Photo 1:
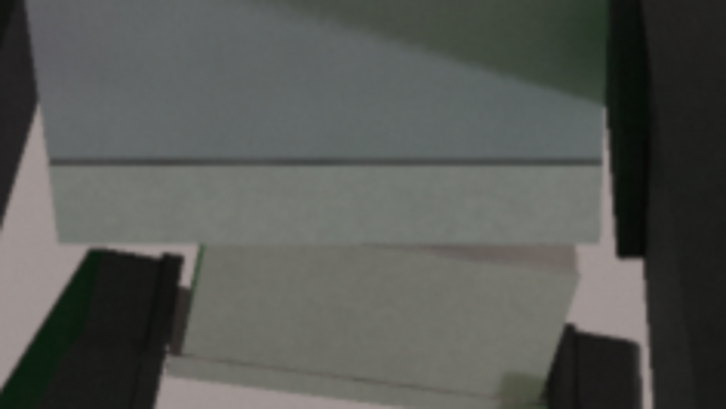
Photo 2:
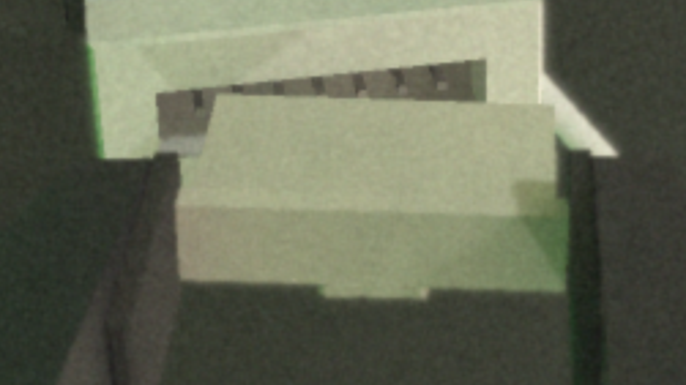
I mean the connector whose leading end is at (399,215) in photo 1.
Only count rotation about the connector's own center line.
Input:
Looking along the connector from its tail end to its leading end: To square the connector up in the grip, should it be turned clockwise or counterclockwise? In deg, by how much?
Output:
2° counterclockwise

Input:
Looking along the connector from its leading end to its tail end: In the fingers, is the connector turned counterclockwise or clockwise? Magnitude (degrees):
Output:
2° counterclockwise

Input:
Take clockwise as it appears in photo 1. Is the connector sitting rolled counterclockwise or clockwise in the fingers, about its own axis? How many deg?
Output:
2° counterclockwise

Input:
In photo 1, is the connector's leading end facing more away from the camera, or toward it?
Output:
Toward

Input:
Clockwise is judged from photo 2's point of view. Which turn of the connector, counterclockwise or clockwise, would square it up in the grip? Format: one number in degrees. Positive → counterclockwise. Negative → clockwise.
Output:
2
